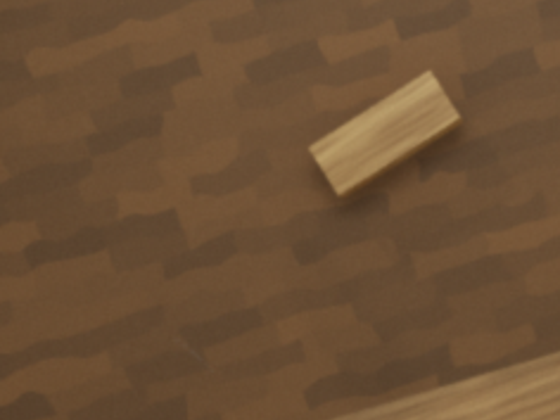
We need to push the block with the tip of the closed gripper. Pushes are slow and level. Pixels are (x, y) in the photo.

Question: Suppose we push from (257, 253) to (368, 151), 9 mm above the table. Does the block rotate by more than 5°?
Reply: No
